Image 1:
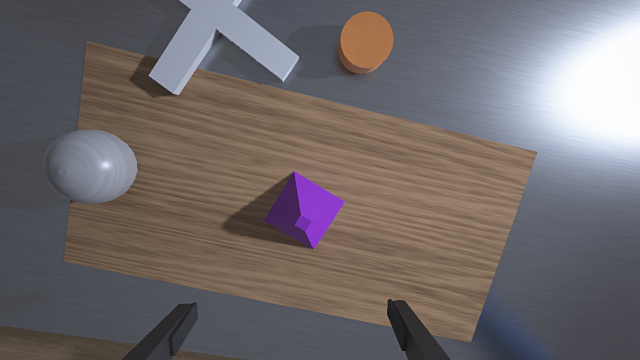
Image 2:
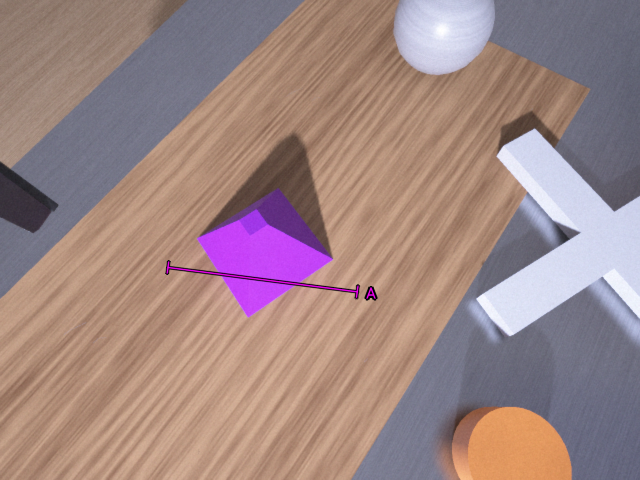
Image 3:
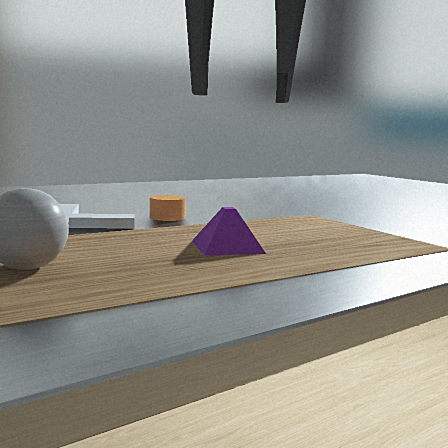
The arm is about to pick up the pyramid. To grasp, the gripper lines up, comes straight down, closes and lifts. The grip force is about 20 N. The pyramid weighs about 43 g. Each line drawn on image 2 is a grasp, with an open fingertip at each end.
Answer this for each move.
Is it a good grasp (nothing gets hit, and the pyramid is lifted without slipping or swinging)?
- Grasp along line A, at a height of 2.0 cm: No
